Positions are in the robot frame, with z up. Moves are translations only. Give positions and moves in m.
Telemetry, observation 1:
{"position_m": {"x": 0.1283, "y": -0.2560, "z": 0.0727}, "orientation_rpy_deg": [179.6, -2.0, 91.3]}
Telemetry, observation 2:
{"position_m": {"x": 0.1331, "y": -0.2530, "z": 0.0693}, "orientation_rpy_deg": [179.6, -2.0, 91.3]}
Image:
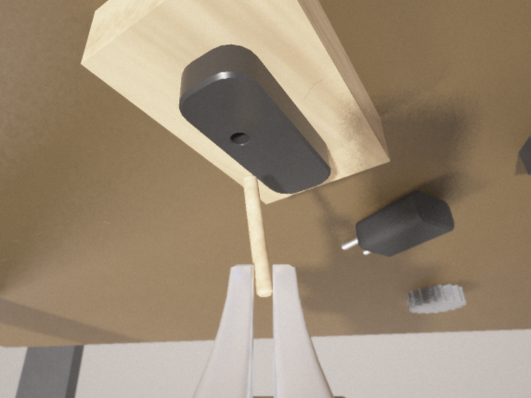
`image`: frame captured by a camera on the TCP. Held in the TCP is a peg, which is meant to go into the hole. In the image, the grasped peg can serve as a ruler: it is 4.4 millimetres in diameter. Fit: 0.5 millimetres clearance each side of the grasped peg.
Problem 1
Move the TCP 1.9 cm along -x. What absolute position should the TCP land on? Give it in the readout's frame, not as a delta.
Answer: {"x": 0.1141, "y": -0.2530, "z": 0.0693}
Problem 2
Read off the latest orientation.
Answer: [179.6, -2.0, 91.3]
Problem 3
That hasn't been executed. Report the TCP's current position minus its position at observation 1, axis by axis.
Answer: {"x": 0.0048, "y": 0.0030, "z": -0.0034}
